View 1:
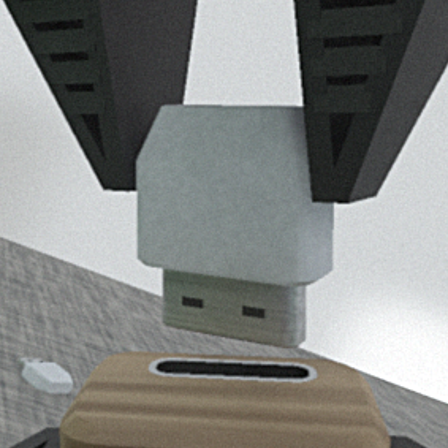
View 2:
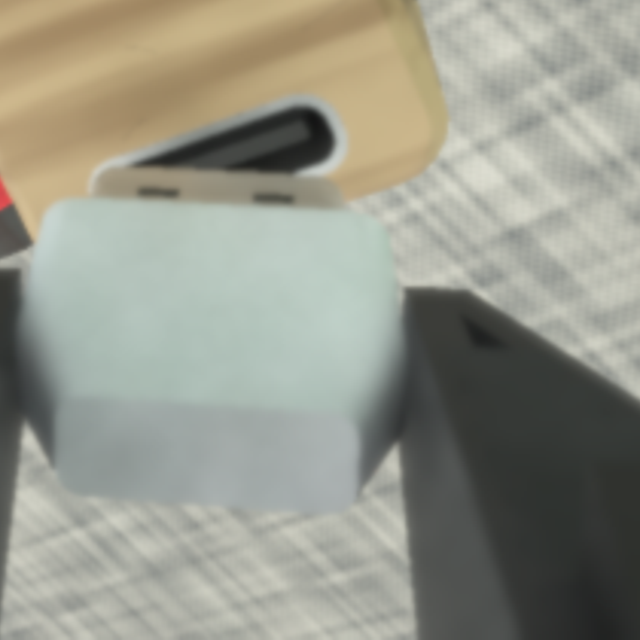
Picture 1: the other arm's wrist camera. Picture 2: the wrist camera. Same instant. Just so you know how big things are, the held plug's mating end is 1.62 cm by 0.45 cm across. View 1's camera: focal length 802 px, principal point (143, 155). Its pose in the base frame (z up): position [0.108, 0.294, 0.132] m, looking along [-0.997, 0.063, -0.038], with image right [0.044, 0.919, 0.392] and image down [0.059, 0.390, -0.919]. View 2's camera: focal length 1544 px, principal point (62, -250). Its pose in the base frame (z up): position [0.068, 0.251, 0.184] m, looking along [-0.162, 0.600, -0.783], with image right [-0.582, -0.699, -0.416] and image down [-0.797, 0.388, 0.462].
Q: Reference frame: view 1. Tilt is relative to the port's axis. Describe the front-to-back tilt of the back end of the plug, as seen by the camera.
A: Leaning toward the camera
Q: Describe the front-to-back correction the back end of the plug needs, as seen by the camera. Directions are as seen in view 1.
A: Leaning away from the camera
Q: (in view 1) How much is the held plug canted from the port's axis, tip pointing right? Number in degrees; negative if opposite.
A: 0
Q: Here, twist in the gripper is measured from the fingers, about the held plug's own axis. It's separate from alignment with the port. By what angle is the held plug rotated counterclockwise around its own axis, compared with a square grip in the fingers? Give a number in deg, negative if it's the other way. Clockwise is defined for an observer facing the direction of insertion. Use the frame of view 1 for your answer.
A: 0
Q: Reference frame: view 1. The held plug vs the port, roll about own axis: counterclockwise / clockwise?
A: clockwise
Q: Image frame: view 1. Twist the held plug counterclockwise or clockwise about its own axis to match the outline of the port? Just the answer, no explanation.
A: counterclockwise
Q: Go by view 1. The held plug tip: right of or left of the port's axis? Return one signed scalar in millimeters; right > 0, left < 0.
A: 0.0
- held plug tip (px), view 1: (231, 332)
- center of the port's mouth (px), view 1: (231, 369)
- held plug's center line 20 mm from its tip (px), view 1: (231, 147)
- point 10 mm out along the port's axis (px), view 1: (232, 278)
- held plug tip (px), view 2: (216, 200)
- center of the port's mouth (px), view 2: (216, 166)
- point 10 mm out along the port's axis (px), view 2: (214, 253)
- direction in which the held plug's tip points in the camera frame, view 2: [0.12, -0.24, 0.96]
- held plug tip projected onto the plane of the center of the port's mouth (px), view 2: (217, 166)
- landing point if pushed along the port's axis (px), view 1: (231, 369)
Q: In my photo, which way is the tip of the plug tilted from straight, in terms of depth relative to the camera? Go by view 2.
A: Away from the camera
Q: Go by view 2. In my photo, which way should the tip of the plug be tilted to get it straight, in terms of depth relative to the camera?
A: Toward the camera
